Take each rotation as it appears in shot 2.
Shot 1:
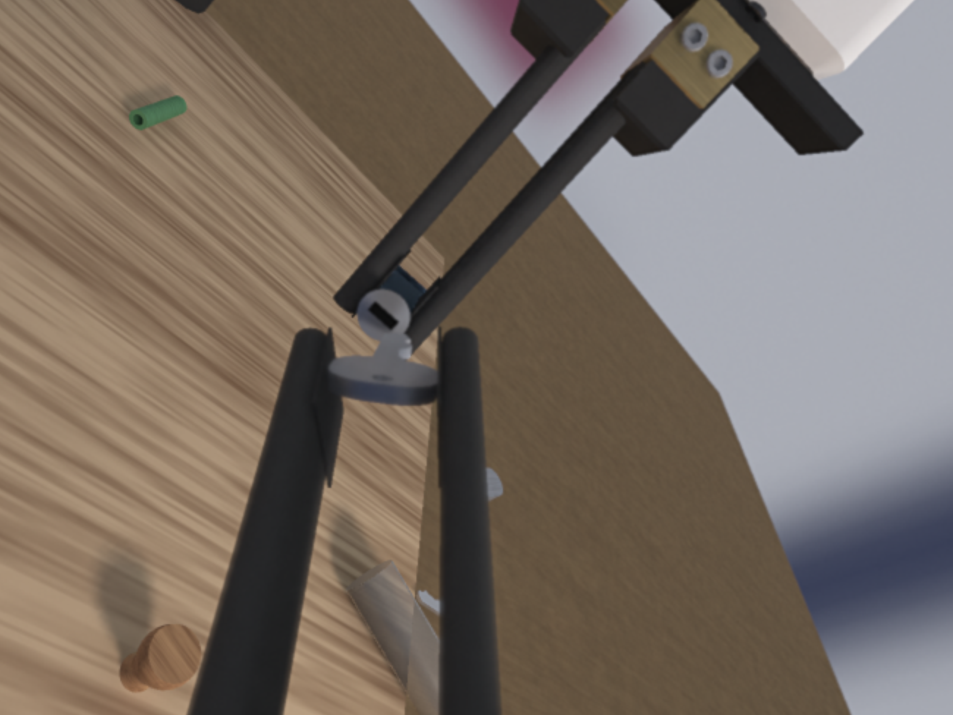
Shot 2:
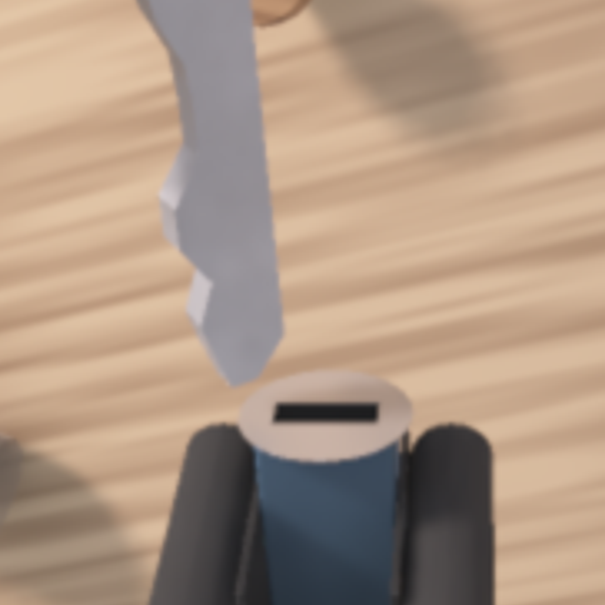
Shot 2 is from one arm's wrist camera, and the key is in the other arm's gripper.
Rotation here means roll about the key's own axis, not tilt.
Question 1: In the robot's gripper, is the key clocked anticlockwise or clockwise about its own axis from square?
Clockwise
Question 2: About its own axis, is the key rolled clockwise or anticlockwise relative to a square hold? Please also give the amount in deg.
Clockwise, 8.0 deg
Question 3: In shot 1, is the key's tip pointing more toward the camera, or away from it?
Away
